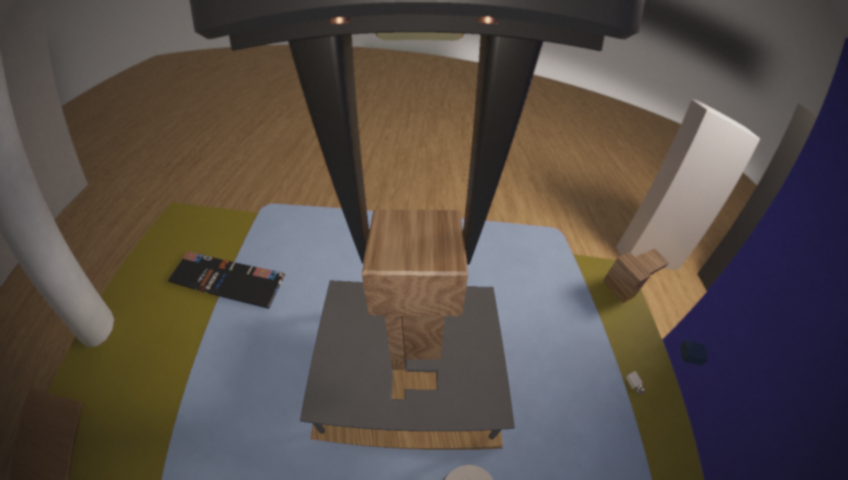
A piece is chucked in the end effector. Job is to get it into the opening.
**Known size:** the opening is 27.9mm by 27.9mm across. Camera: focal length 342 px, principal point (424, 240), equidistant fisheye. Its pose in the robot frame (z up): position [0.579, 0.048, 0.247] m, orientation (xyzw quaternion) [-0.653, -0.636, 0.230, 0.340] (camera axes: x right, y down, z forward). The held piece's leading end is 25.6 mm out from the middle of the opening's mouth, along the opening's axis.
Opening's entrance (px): (414, 379)
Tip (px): (416, 349)
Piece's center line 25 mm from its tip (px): (416, 326)
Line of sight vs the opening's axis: 25°
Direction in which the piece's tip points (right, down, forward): [-0.01, 0.74, 0.67]
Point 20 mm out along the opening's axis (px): (415, 365)
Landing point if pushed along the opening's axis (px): (415, 368)
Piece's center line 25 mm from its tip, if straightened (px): (418, 326)
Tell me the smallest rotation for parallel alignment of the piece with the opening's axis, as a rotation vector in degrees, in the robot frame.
[-3, 0, 0]
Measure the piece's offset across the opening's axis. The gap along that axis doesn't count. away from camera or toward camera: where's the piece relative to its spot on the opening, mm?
away from camera, 7.7 mm
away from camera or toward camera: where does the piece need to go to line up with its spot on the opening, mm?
toward camera, 7.7 mm
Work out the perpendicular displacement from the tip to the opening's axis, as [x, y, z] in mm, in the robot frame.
[7.6, -0.9, 0.0]
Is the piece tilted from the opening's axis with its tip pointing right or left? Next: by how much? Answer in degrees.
3° right
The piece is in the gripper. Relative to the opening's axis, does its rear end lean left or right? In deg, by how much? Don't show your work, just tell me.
3° left
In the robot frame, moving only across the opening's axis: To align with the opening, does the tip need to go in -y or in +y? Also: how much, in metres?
0.0009 m -y
